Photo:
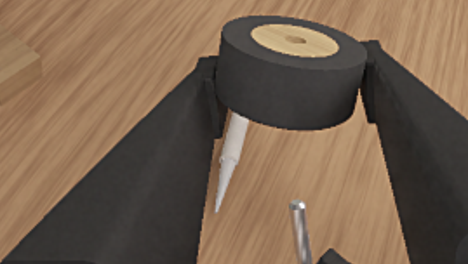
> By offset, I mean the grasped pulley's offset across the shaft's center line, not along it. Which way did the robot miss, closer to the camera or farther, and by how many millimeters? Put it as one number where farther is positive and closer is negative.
+4.9 mm

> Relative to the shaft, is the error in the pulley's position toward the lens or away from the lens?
Away from the lens

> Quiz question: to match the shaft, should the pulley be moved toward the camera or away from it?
Toward it

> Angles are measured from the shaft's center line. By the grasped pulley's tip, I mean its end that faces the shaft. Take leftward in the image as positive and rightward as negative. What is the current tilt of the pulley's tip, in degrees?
15°

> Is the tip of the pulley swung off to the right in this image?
No.
